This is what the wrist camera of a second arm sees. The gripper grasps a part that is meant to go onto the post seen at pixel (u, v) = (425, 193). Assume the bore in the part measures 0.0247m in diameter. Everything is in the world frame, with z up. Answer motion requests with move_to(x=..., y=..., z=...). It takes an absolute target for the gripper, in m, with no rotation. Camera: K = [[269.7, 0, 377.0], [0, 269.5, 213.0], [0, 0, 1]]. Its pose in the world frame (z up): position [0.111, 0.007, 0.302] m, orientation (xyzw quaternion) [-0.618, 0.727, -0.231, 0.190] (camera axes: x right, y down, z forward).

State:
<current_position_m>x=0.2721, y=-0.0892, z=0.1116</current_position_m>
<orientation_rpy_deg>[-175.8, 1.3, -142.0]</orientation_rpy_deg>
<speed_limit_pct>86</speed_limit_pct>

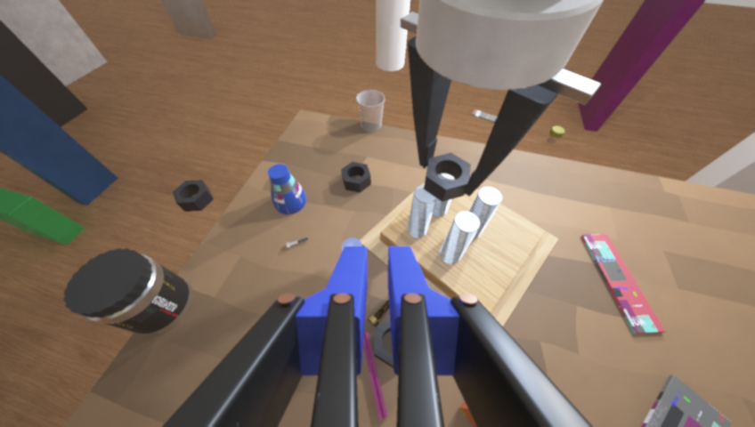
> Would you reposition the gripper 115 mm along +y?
move_to(x=0.2721, y=0.0258, z=0.1116)
